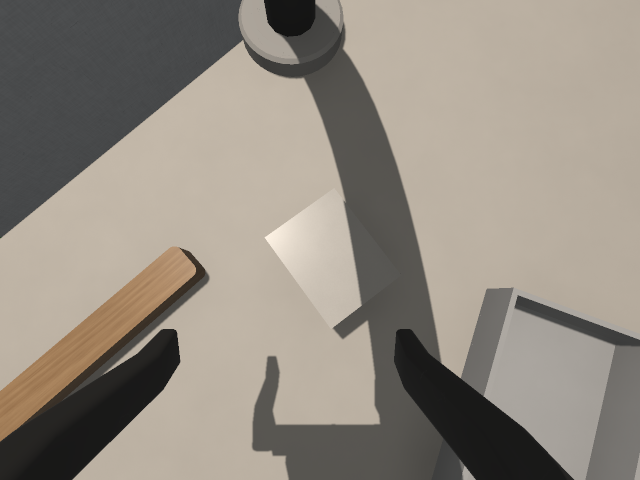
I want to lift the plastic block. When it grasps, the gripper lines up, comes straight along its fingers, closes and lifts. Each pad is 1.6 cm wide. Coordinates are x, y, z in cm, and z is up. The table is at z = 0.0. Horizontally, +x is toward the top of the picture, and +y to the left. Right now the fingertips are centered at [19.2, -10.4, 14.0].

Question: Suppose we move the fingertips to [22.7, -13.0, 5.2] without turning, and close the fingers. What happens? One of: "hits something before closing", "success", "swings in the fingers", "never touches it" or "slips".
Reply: success

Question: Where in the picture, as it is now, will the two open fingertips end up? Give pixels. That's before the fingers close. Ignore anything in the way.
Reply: [273, 272] and [402, 273]

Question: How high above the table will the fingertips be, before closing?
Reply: 5.2 cm

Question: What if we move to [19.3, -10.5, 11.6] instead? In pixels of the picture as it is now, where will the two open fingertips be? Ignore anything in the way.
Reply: [201, 338] and [387, 338]

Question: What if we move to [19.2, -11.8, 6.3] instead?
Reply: [250, 329] and [390, 329]
